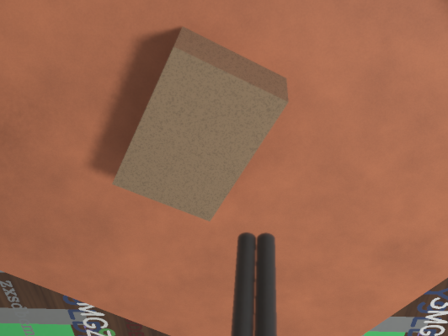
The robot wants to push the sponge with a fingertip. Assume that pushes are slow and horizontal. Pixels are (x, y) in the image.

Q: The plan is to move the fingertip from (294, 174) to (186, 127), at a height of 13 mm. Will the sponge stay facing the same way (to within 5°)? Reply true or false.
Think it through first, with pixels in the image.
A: In the image, it goes mostly left.
The center of mass is at (197, 132).
The push's line passes through the center of mass.
Pushing left, through the center of mass, slides it with almost no turn.
Answer: true
